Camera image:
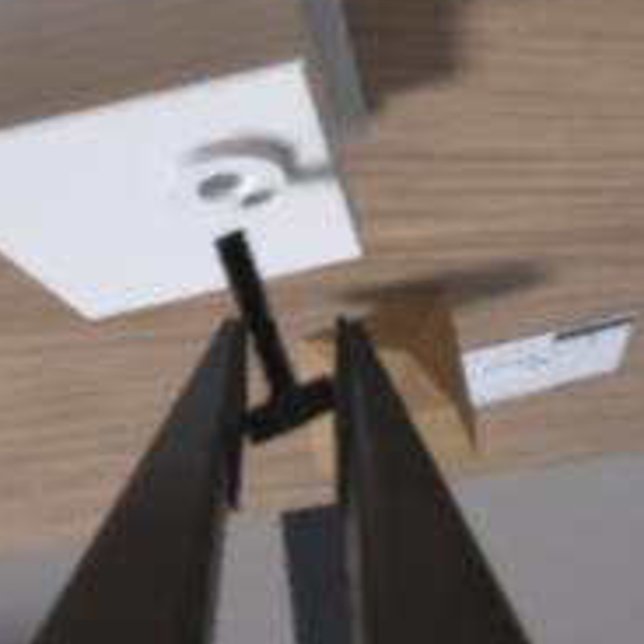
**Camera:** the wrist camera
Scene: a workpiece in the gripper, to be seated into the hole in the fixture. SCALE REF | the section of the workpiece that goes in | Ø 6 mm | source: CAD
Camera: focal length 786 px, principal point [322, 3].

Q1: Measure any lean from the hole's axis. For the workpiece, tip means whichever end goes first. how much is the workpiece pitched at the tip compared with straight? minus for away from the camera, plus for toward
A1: +15°

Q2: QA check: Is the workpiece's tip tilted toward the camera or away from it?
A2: The tip is tilted 15° toward the camera.

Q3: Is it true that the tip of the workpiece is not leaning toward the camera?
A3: No

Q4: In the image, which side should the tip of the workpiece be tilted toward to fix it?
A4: Right

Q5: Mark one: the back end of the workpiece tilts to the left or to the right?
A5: right

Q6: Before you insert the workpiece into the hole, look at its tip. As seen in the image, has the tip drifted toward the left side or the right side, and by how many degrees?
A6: The left side, 14 degrees

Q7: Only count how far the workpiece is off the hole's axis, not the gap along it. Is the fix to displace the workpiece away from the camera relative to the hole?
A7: No

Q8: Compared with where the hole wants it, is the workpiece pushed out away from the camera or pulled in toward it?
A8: Pushed out
